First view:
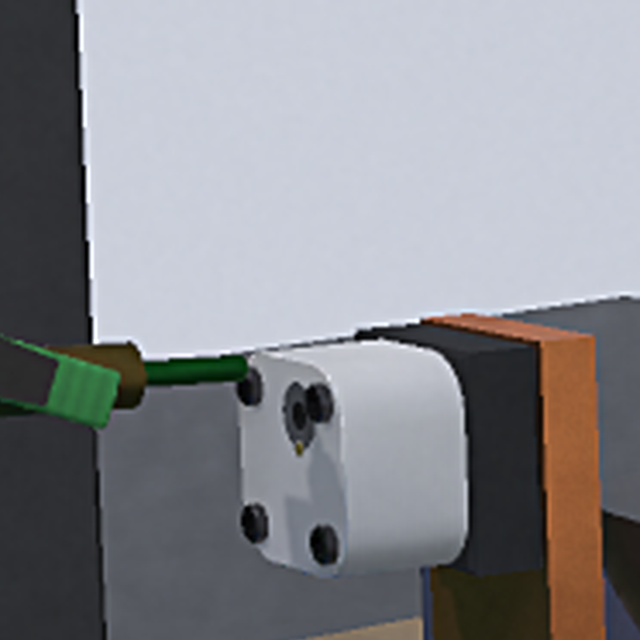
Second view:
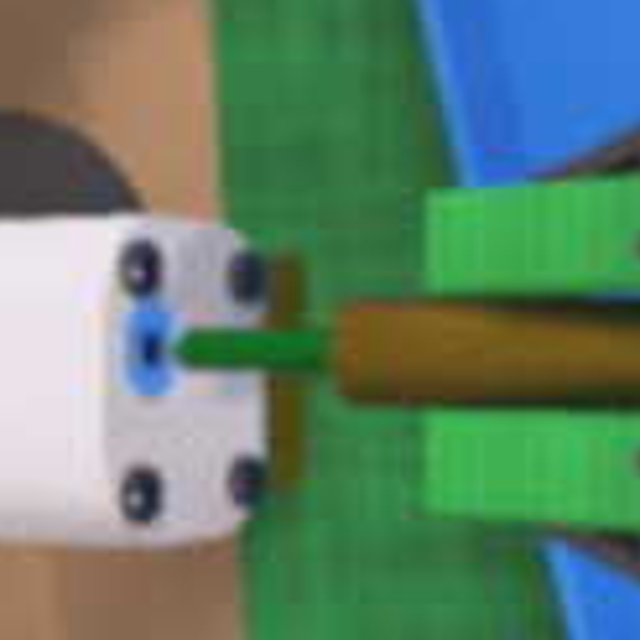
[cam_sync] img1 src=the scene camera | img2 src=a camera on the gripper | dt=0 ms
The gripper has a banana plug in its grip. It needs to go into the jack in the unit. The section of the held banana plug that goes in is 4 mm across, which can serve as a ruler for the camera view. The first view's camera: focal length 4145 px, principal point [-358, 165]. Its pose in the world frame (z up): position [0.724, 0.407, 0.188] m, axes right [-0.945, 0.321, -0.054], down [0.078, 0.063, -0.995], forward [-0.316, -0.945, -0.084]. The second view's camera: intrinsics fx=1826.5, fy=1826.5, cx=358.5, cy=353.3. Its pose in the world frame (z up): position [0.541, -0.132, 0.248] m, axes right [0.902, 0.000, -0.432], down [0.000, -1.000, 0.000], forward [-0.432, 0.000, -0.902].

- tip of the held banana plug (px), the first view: [244, 367]
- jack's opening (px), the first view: [299, 416]
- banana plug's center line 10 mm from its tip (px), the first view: [182, 371]
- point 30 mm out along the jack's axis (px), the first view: [112, 436]
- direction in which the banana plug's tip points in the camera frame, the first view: [0.95, -0.04, 0.31]
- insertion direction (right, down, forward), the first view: [0.95, -0.08, 0.32]
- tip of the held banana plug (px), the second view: [183, 349]
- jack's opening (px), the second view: [151, 349]
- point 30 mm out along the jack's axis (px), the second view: [431, 349]
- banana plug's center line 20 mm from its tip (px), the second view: [376, 352]
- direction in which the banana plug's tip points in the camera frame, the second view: [-0.89, -0.01, 0.46]
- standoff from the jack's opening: 8 mm
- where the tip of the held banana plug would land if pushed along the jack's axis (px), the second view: [106, 350]
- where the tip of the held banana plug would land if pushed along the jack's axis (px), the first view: [296, 362]

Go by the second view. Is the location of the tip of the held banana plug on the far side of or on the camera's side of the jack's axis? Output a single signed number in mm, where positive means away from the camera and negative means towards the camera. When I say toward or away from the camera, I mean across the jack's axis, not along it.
-8

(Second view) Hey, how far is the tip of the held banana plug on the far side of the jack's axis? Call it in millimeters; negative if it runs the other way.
-8

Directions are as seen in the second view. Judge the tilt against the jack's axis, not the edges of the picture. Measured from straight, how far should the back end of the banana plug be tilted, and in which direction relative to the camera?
2°, away from the camera

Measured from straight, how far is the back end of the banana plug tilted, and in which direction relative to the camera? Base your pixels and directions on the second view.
2°, toward the camera

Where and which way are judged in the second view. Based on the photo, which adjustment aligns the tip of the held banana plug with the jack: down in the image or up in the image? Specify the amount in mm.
0 mm
